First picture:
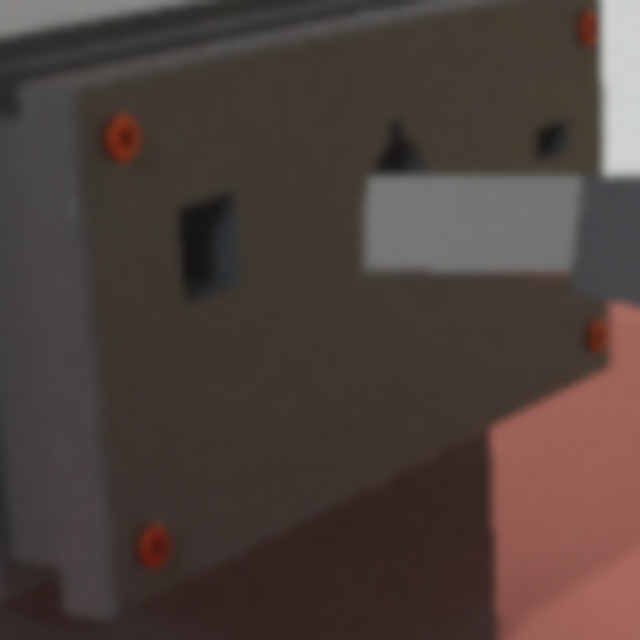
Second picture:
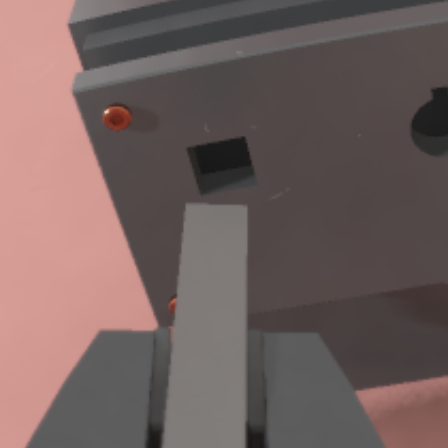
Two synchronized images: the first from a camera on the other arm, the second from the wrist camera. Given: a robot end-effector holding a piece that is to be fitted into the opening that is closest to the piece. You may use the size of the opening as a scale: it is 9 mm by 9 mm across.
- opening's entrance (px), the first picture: (209, 247)
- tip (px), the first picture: (390, 226)
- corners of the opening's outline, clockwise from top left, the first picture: (177, 208), (234, 191), (240, 285), (184, 304)
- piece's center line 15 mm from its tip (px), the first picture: (541, 227)
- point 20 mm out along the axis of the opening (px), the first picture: (394, 259)
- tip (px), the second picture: (215, 229)
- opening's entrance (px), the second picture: (222, 166)
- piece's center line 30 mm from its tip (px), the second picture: (208, 384)
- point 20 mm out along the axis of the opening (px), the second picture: (220, 248)
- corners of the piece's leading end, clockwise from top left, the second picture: (185, 203), (247, 205), (244, 255), (185, 253)
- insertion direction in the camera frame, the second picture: [0.01, -0.67, 0.74]
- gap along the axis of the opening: 19.7 mm
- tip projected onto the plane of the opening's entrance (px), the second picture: (217, 150)
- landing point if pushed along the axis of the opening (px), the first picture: (207, 216)
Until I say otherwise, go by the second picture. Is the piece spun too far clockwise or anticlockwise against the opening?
clockwise
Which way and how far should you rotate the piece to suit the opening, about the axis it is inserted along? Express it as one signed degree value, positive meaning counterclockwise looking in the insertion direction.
+14.3°
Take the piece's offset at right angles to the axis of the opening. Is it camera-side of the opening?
Yes.
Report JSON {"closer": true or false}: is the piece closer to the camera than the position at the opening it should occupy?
{"closer": true}
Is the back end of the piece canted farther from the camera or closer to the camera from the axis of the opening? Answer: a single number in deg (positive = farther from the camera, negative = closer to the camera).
-3.1
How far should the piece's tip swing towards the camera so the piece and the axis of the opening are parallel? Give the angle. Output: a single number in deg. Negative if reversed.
3.1
